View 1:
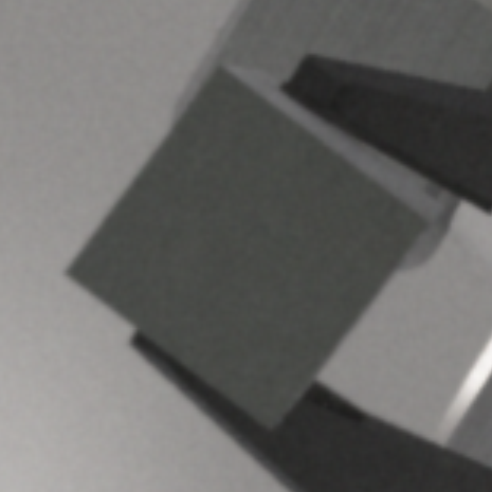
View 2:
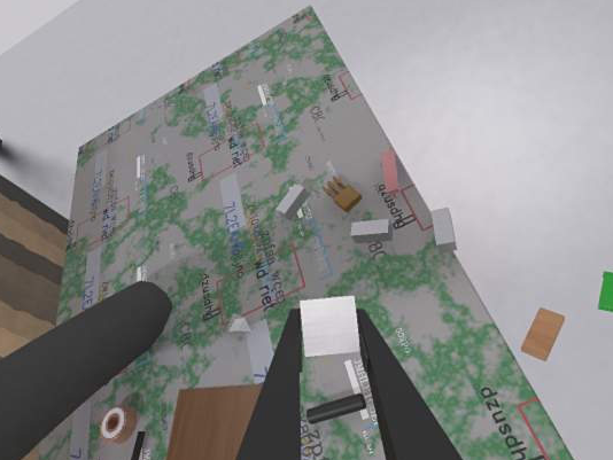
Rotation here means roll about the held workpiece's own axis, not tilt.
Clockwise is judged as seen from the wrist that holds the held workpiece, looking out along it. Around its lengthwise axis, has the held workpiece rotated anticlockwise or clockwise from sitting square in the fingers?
Anticlockwise
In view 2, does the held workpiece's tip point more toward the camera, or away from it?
Away
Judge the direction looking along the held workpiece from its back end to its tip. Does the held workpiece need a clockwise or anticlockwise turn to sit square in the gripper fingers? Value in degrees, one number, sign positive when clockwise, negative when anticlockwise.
5
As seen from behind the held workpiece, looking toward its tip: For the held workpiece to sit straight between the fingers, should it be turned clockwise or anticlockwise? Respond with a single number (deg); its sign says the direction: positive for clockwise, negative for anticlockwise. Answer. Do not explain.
5
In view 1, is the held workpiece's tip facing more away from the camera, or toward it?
Toward
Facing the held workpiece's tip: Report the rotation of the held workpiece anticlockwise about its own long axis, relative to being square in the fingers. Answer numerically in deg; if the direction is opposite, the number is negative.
-5
